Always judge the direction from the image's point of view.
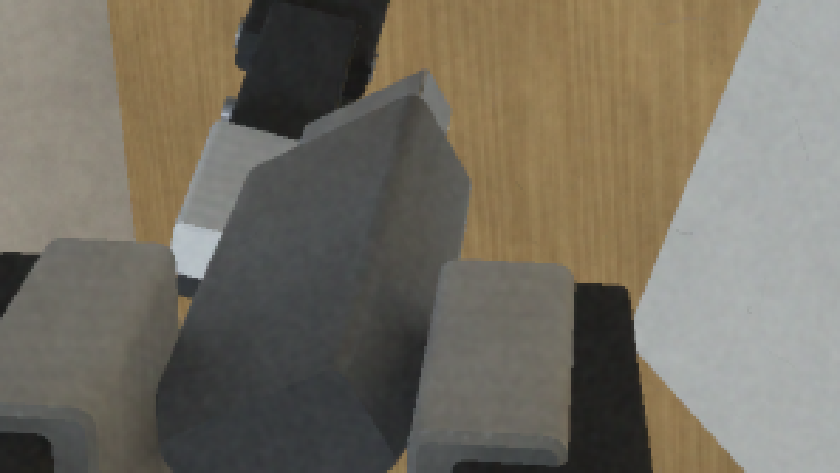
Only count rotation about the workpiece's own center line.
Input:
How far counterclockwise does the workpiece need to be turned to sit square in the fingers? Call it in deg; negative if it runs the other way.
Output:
-29
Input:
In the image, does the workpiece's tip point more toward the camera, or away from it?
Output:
Away
